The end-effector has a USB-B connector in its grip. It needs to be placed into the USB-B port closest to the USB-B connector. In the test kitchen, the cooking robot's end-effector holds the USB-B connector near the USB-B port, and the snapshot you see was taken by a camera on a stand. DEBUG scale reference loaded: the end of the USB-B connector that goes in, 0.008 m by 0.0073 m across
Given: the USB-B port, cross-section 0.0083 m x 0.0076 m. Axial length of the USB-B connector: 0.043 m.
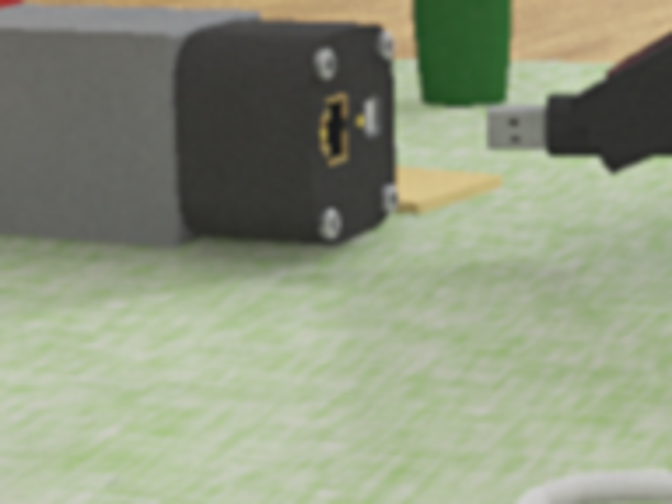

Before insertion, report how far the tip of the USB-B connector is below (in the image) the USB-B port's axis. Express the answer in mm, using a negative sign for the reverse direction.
1

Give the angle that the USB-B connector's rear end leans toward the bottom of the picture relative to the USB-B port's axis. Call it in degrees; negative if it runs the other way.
-3.0

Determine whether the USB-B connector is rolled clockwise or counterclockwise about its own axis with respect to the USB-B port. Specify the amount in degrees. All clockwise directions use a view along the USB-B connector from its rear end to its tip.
Hard to tell from this view: probably between 0.0° and 42.0° counterclockwise. A closer look or another angle would help.

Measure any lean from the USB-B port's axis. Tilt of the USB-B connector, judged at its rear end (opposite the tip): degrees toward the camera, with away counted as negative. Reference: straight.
-15.3°

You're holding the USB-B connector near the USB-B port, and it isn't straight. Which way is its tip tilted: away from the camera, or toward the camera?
toward

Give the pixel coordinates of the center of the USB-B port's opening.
[374, 116]

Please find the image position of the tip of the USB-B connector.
[488, 125]

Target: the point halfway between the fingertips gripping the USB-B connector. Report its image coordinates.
[611, 118]

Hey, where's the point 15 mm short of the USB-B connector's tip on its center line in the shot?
[562, 125]

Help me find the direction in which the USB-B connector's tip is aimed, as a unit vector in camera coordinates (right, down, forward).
[-0.96, 0.00, 0.27]

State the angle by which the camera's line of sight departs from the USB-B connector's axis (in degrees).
82.3°

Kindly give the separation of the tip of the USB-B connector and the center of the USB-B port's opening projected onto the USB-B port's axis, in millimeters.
25 mm

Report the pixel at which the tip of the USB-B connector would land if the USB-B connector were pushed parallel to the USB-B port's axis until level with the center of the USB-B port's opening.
[379, 120]

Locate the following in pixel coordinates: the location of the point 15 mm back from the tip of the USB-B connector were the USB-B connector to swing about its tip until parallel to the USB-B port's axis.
[557, 129]
